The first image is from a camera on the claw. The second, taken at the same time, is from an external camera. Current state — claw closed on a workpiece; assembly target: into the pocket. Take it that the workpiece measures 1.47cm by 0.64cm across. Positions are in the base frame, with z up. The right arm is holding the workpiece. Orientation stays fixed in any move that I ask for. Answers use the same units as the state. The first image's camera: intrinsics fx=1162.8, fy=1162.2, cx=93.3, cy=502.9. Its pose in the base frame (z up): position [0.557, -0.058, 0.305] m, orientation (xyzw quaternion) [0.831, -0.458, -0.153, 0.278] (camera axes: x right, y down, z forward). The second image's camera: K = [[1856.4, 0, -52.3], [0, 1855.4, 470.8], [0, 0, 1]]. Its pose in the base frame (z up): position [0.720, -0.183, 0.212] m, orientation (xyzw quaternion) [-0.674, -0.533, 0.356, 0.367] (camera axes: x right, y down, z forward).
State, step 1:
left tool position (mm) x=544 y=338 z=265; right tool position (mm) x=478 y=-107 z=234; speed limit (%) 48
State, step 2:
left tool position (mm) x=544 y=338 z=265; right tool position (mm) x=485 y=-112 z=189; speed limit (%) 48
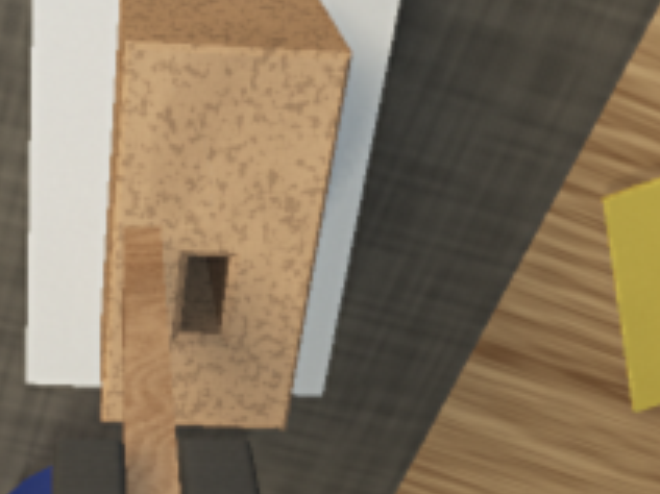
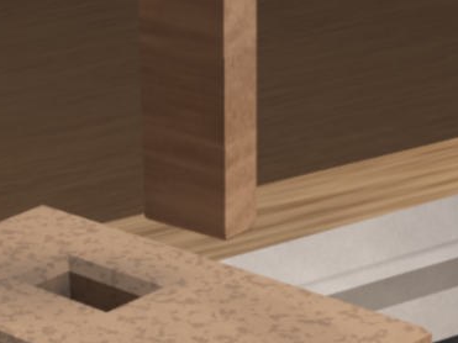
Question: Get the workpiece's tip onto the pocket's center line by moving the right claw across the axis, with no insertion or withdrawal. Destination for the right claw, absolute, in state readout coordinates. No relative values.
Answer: x=483 y=-128 z=189
